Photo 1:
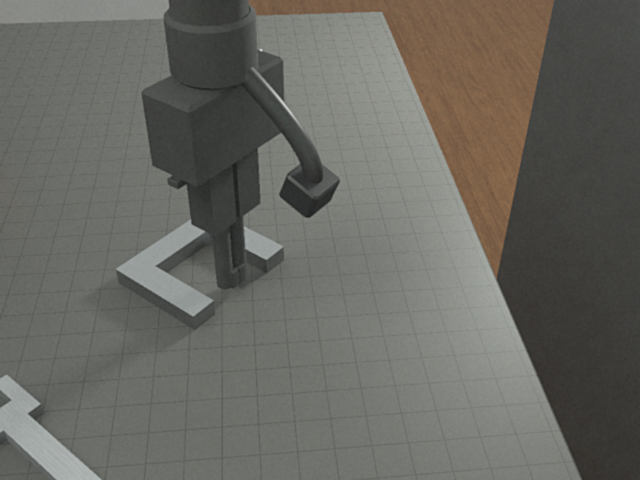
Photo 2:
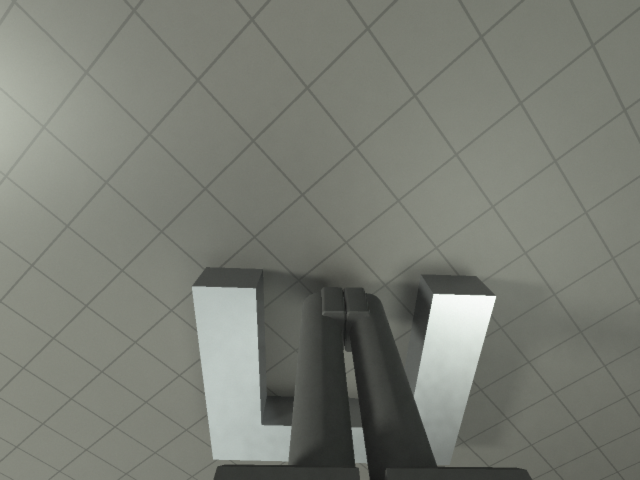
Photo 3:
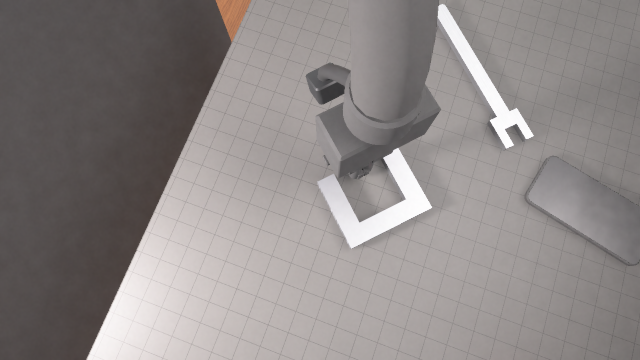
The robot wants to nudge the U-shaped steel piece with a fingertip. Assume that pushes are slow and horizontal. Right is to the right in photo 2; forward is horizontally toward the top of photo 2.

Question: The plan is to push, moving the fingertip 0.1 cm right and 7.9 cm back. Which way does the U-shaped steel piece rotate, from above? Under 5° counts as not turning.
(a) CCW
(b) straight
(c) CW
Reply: b

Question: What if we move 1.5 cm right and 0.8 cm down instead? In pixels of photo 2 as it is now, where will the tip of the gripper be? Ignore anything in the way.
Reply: (376, 295)

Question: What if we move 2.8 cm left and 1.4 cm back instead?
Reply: (271, 335)
